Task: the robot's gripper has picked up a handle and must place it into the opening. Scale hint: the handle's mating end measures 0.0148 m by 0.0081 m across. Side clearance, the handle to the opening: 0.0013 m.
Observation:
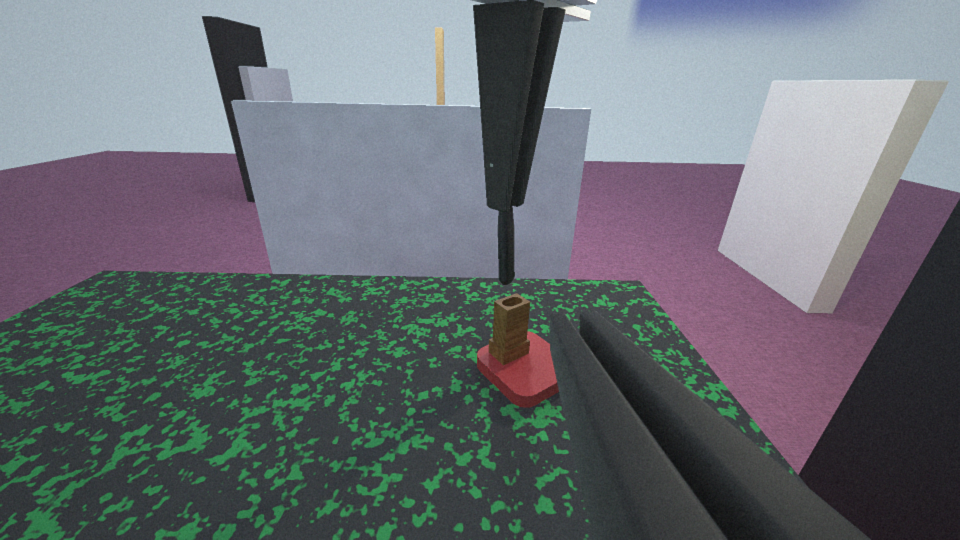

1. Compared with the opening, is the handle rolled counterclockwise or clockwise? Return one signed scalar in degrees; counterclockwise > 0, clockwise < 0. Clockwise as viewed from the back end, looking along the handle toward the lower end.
16
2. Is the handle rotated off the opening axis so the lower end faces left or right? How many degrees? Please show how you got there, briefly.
Lower end at [506, 282]
50 mm back along its center line: [505, 217]
If it were straight, that would be at [510, 219]
The difference has a component of 5.1 px left
At about 1.42 px/mm, that's 5.1 / 1.42 = 3.6 mm
Its back end leans asin(3.6 / 50) = 4° that way, so its lower end points right
So: Right, 4°
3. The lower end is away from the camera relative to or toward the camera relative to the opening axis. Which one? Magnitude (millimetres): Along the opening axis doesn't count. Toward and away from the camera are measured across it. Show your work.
Lower end at [506, 282], opening at [512, 301]
Gap along the axis ≈ 14.0 mm
Pushed straight in, it lands at [505, 298]
Its miss has a component of 2.2 px away from the camera
Scale that way ≈ 0.67 px/mm
Offset = 2.2 / 0.67 = 3.3 mm
So: Away, 3.3 mm
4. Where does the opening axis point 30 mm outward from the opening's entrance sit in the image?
[514, 266]
